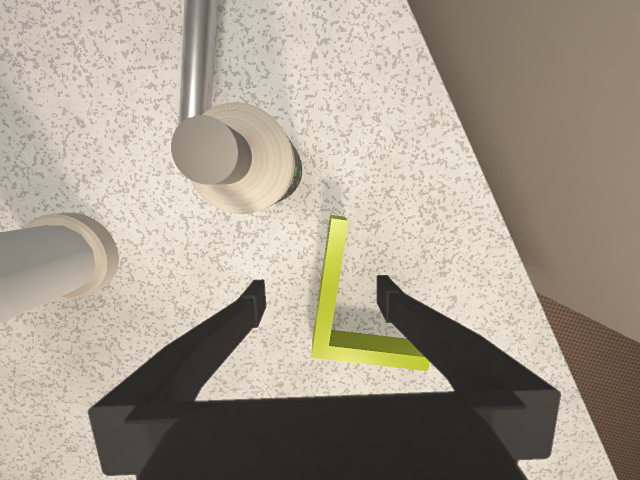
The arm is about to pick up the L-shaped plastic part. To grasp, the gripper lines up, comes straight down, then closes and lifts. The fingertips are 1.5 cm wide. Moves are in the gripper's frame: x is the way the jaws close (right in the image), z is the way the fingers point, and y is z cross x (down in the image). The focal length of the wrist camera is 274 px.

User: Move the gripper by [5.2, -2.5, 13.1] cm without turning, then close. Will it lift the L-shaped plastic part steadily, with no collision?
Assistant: No.

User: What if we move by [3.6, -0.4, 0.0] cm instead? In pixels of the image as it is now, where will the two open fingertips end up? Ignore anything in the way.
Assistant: [327, 285] and [438, 281]

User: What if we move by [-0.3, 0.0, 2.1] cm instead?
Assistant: [267, 280] and [365, 277]

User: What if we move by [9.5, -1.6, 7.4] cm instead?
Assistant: [395, 236] and [472, 233]

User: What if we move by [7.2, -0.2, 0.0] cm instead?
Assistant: [389, 286] and [500, 282]

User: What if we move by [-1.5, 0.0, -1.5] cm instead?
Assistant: [231, 305] and [353, 300]

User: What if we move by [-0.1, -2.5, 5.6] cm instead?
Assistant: [275, 233] and [359, 230]

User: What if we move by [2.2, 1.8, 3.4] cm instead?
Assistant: [306, 297] and [396, 294]

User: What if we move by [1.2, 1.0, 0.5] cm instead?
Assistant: [288, 305] and [395, 301]
